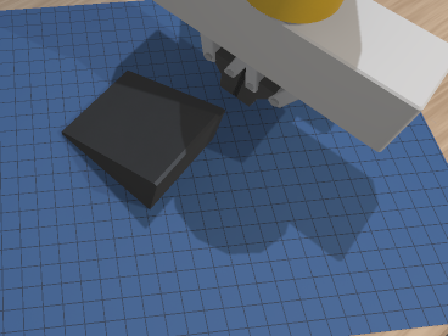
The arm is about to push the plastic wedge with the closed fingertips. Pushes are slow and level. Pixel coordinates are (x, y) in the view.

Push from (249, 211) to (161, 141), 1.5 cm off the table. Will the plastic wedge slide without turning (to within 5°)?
Yes.
